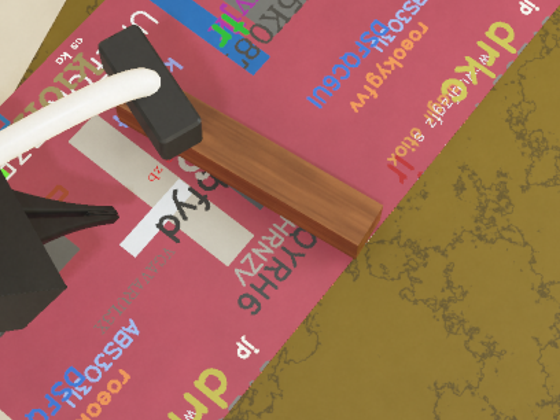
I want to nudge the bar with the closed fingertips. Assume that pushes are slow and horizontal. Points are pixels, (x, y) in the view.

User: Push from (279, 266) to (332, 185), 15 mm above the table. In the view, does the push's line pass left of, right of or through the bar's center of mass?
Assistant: Right of it

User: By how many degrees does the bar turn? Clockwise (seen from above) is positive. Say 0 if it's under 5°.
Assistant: -18
